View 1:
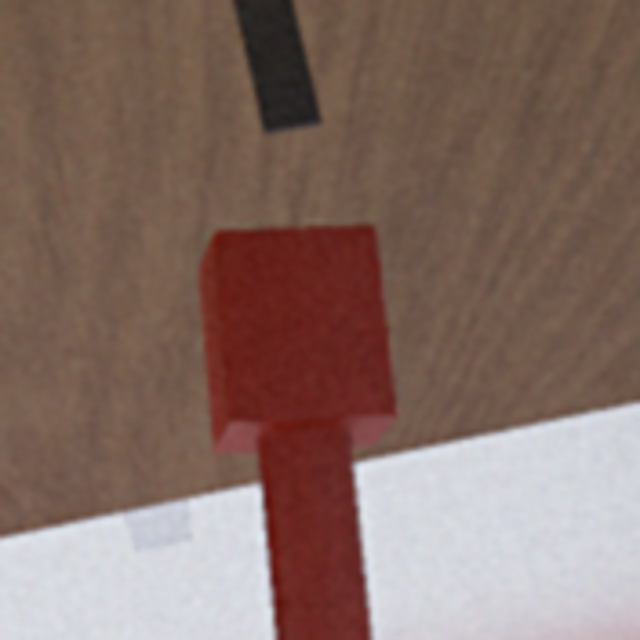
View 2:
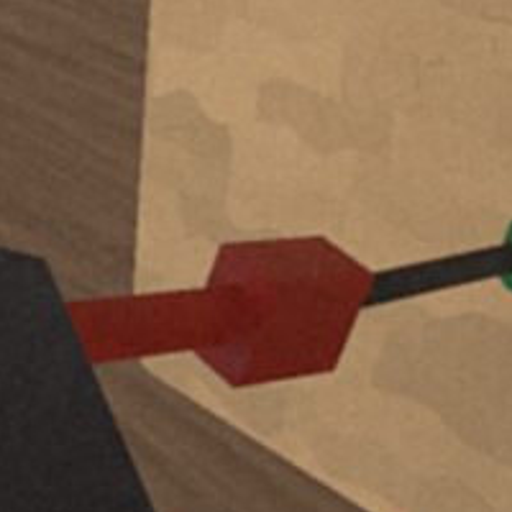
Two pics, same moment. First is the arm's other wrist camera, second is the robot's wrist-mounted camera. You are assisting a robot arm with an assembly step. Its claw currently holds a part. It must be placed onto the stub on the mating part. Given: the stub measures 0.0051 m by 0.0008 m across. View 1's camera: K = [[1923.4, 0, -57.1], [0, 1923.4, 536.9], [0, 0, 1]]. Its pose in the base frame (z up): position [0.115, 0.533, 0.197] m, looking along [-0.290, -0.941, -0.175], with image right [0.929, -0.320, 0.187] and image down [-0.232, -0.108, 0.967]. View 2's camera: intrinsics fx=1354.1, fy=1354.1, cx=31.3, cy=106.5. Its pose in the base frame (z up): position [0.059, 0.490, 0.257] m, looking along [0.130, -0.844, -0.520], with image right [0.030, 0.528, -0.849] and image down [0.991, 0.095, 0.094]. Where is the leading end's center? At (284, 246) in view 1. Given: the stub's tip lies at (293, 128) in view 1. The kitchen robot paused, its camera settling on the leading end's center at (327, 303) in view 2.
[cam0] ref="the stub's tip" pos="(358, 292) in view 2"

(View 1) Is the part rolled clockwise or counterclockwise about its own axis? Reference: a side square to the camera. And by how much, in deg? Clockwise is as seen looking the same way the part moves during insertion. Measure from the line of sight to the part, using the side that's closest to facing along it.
13° clockwise
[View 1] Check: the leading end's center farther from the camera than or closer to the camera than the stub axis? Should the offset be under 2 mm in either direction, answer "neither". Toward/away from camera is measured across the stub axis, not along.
Closer
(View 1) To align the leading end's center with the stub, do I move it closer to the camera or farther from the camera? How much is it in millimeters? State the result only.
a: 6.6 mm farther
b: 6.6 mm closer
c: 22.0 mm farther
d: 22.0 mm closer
a
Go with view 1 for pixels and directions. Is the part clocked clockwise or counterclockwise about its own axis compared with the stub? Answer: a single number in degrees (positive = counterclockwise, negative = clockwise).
0
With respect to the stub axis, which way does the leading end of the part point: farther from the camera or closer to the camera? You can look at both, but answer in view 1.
Farther
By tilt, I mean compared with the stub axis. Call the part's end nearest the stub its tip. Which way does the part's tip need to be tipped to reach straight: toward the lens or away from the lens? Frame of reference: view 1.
Toward the lens, by 5°.
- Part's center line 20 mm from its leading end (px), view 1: (309, 489)
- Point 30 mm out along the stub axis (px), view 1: (374, 473)
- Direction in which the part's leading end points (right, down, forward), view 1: [-0.05, -0.97, 0.23]
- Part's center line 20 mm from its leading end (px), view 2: (198, 319)
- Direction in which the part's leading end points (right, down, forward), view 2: [0.79, 0.01, 0.61]
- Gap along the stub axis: 11.6 mm
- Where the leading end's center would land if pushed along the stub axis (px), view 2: (402, 286)
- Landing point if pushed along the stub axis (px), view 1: (253, 110)
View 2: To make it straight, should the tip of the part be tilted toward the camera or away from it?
The tip should be tilted 7° toward the camera.
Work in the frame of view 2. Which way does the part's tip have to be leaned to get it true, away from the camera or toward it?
Toward
